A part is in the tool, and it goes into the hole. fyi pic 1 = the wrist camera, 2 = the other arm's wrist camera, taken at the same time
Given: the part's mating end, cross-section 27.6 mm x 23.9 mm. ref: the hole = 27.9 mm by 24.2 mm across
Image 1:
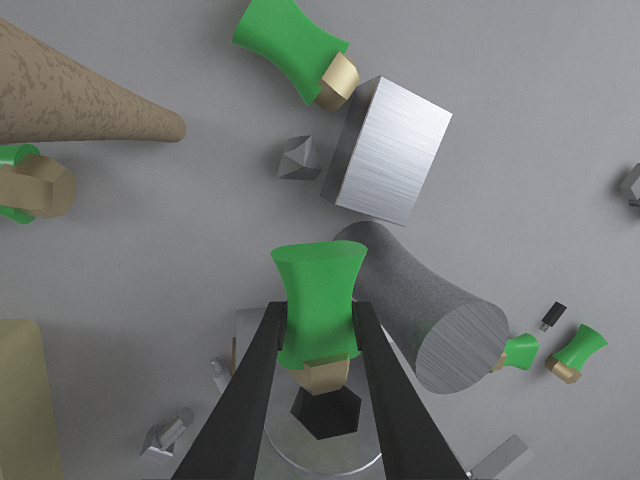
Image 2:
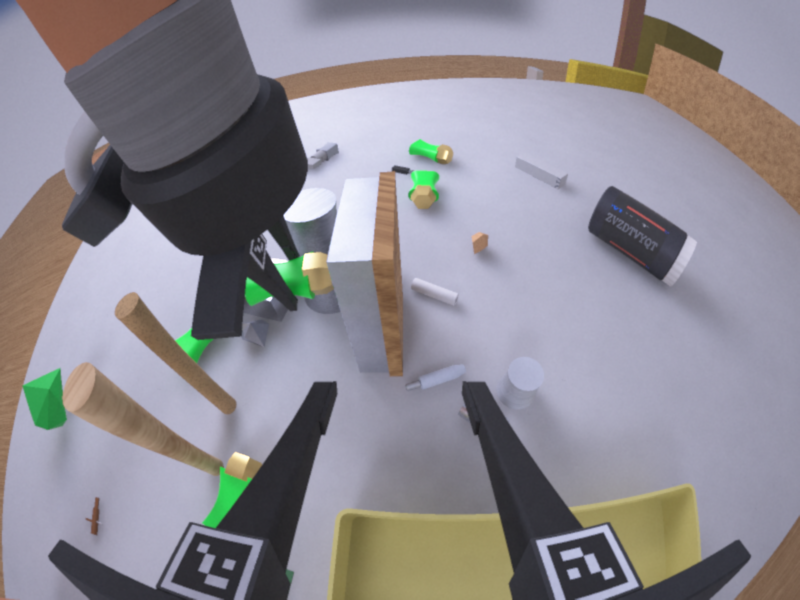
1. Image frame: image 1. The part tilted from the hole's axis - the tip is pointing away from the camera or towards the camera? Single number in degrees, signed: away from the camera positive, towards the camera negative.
1

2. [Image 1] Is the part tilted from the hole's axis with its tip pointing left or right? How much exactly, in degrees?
5° right

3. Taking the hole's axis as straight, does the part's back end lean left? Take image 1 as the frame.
Yes

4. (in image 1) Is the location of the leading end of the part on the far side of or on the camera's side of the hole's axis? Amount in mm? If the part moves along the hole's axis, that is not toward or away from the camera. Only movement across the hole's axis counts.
6.7 mm to the far side

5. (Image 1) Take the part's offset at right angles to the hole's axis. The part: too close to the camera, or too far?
Too far
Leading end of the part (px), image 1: (319, 374)
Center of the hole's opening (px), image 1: (327, 405)
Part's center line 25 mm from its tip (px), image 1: (319, 323)
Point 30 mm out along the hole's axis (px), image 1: (334, 342)
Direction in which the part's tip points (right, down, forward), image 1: [0.00, 0.95, 0.31]
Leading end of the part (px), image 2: (332, 272)
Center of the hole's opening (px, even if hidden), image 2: (343, 261)
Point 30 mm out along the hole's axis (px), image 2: (297, 263)
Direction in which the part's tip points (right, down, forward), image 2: [1.00, -0.10, 0.00]
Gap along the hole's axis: 8.3 mm
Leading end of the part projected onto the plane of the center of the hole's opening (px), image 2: (345, 271)
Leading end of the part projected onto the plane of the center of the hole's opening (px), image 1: (318, 390)
